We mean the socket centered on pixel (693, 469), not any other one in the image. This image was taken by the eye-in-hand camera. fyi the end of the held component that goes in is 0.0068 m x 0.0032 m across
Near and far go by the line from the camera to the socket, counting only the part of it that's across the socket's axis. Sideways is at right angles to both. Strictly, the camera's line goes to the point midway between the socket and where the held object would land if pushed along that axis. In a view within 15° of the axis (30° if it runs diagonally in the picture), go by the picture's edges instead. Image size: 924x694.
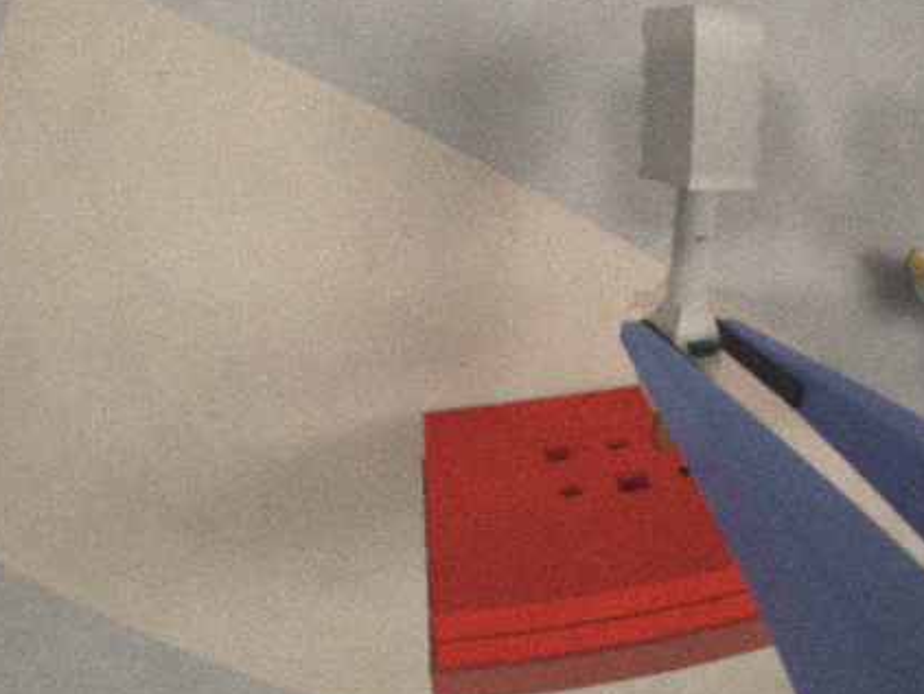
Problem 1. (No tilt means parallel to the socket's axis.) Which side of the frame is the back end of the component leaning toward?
Right
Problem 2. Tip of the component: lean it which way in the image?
Right
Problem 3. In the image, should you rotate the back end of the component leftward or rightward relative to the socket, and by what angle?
Leftward, 4.4°
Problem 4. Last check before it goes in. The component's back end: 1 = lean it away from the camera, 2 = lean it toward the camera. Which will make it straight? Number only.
2
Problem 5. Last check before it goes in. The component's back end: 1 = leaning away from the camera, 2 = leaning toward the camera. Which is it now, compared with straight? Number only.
1
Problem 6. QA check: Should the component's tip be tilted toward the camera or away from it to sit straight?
The tip should be tilted 8.3° away from the camera.
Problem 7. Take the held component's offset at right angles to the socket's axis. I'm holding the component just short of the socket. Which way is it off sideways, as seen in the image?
Left.
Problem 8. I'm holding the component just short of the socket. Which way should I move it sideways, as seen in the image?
Right.
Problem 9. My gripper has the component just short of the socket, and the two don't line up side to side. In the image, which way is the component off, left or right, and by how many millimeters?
Left, 7.6 mm
